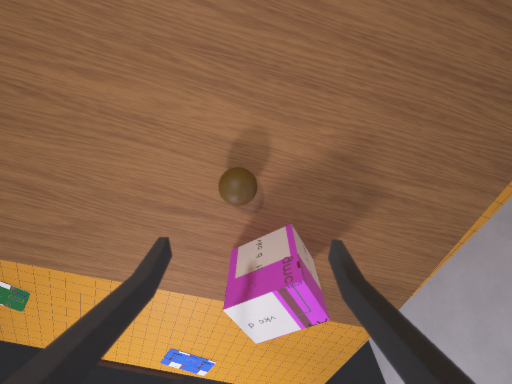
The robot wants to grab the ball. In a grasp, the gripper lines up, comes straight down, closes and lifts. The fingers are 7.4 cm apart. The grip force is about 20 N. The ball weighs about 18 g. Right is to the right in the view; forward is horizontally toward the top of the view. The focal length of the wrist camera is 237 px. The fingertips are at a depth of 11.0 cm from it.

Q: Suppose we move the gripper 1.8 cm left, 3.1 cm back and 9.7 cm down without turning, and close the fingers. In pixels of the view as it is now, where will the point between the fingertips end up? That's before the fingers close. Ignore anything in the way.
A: [233, 200]

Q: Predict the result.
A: The fingers miss it, and close on air.

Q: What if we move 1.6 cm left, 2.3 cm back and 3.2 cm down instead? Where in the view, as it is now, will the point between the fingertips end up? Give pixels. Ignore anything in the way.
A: [225, 241]

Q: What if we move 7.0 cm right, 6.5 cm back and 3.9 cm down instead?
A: [348, 280]

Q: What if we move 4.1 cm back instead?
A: [251, 305]

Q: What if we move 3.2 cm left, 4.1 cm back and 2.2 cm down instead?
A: [200, 274]
